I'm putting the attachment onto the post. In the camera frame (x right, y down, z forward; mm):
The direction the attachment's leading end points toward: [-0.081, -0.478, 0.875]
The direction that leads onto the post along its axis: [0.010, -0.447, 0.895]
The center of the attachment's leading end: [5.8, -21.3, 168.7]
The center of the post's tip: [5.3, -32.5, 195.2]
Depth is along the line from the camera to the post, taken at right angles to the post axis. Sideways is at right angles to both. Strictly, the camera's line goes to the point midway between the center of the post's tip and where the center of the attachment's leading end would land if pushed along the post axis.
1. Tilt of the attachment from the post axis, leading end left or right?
Left
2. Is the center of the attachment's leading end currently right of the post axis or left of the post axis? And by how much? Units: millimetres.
Right, 1 mm
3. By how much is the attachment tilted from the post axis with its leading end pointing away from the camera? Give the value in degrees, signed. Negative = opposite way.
-2.5
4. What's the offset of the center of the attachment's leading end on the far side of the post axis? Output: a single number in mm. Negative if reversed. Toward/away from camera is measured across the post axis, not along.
-2
